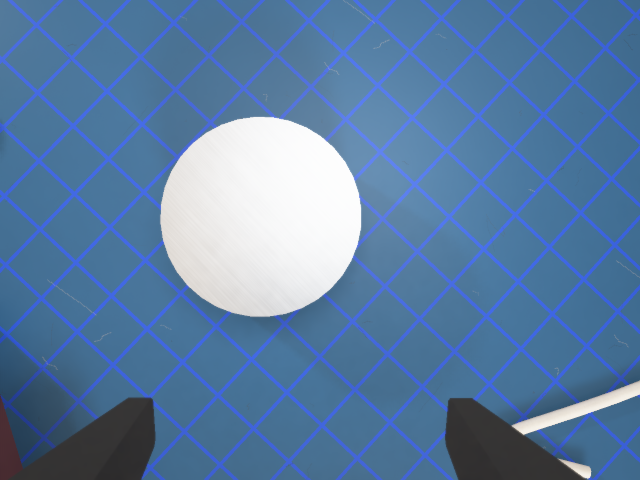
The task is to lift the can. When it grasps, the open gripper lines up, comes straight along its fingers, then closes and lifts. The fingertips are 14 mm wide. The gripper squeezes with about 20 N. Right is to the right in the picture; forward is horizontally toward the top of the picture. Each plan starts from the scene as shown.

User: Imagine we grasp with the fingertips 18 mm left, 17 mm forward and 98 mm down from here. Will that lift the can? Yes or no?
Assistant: No

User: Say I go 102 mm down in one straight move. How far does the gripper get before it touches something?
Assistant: All the way
